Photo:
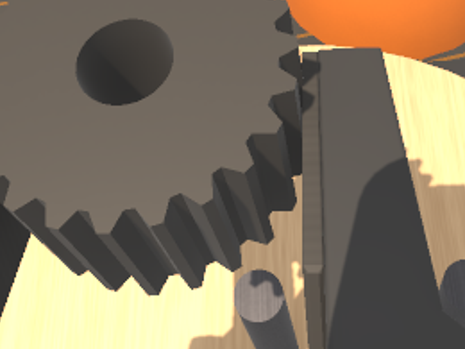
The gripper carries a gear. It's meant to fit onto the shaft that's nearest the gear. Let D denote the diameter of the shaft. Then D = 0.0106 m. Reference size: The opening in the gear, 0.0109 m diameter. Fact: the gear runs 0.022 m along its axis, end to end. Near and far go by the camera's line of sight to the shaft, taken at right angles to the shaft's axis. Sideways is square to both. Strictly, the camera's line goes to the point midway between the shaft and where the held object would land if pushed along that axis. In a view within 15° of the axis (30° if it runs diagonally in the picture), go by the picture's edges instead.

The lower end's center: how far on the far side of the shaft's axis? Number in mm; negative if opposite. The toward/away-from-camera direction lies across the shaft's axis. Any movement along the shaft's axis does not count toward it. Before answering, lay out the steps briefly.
Lower end at [166, 145], shaft at [258, 295]
Gap along the axis ≈ 74.8 mm
Pushed straight on, it lands at [234, 293]
Its miss has a component of 12.1 px away from the camera
Scale that way ≈ 4.86 px/mm
Offset = 12.1 / 4.86 = 2.5 mm
=> 2.5
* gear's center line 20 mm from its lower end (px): [129, 70]
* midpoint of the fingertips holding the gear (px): [166, 123]
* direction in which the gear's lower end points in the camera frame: [0.10, 0.58, 0.81]
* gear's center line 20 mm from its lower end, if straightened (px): [131, 71]
